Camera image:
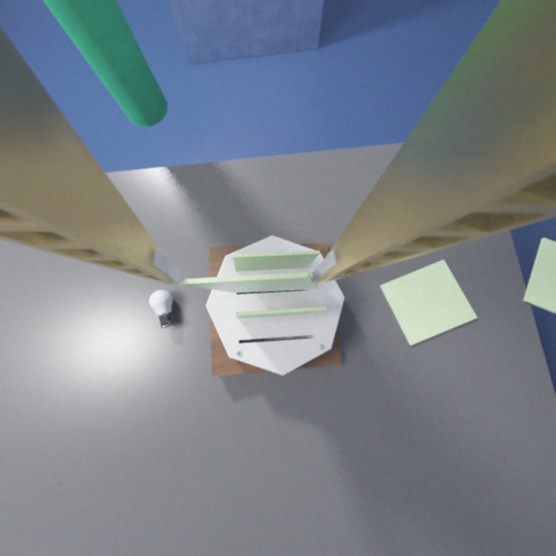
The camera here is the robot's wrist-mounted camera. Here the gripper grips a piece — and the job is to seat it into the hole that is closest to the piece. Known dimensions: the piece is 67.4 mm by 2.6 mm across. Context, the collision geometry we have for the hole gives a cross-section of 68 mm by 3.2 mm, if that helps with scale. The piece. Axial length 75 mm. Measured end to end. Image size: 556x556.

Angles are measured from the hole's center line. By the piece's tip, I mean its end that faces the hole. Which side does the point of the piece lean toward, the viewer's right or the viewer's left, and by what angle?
The viewer's right, 19.4°
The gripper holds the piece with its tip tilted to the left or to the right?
The tip is tilted to the right.
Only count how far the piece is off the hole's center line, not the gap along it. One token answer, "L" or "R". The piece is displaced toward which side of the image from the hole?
L
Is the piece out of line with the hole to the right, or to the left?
left
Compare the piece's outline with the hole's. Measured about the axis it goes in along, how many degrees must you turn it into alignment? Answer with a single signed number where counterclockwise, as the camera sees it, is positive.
+2.9 degrees
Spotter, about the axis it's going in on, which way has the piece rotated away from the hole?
Clockwise
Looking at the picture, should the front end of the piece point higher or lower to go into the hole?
lower
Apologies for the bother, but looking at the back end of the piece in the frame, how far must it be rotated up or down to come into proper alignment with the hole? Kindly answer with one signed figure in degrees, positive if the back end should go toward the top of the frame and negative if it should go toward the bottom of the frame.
+4.6°
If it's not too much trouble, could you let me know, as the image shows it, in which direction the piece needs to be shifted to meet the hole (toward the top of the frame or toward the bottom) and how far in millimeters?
Toward the top of the frame, 4.4 mm
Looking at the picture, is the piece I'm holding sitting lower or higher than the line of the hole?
lower
